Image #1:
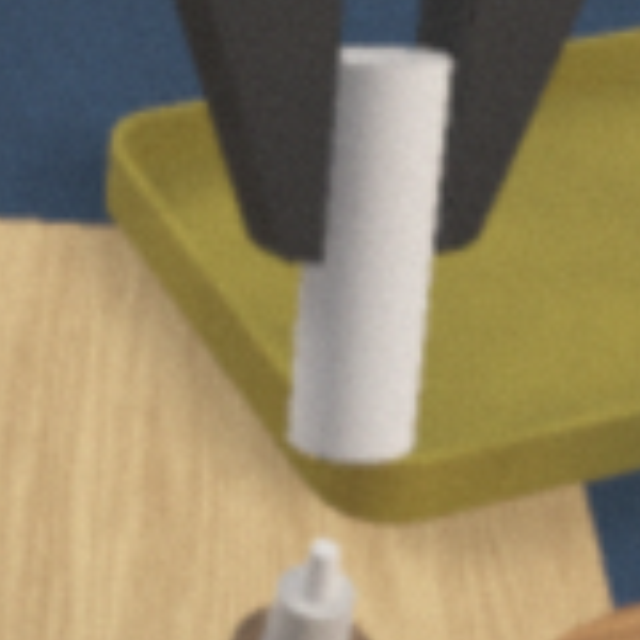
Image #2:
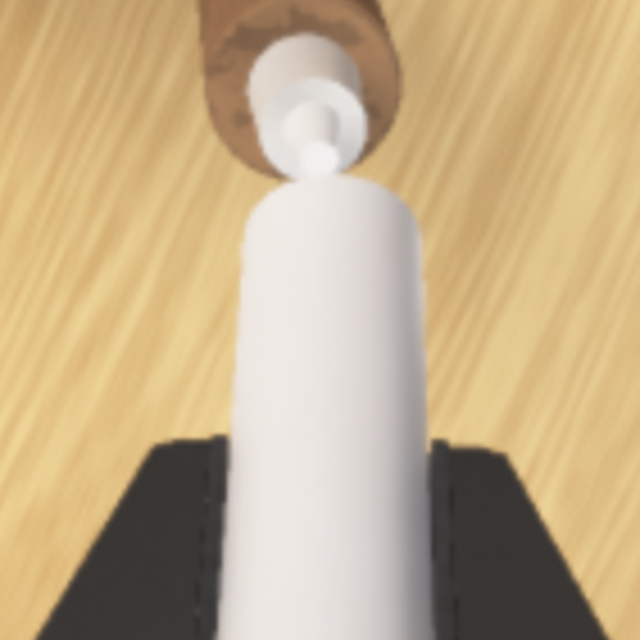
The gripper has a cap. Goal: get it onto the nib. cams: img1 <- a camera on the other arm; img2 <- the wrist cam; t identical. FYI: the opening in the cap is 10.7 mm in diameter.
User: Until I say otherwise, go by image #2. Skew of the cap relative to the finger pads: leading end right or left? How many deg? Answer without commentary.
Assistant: 0°
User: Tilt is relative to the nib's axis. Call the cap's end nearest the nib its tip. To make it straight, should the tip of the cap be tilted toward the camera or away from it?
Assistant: The tip should be tilted 19° away from the camera.
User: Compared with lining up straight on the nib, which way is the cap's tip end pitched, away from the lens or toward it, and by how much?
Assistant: Toward the lens, 19°
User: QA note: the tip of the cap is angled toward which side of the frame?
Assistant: Right
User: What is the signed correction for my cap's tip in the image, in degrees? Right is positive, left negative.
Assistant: -9°
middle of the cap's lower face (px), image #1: [350, 443]
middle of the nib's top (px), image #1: [325, 548]
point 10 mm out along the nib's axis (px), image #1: [340, 481]
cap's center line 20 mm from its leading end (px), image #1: [365, 257]
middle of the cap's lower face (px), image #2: [333, 239]
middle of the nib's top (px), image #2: [319, 159]
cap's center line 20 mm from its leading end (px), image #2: [328, 462]
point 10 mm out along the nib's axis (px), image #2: [330, 209]
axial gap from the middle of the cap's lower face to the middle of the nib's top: 15 mm
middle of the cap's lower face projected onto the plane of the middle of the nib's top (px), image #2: [316, 160]
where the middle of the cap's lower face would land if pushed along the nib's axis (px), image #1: [327, 548]
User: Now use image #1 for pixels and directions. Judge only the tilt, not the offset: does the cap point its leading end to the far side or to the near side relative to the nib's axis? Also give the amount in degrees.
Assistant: 20° to the near side
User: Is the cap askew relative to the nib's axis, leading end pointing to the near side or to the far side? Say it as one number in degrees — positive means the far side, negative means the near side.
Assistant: -20
